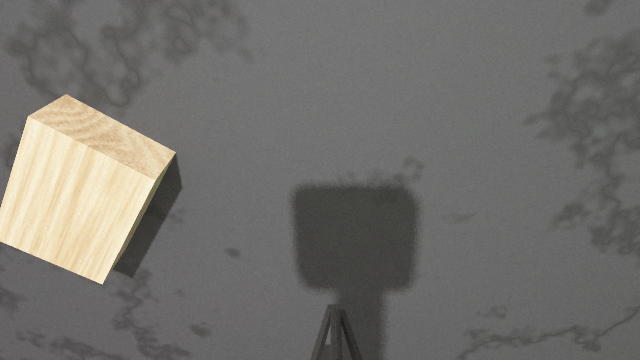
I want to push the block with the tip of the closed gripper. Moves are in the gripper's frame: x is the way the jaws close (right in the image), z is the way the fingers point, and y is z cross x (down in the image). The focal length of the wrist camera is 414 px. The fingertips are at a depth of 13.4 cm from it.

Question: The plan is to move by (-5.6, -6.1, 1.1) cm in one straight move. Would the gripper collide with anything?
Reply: Yes.
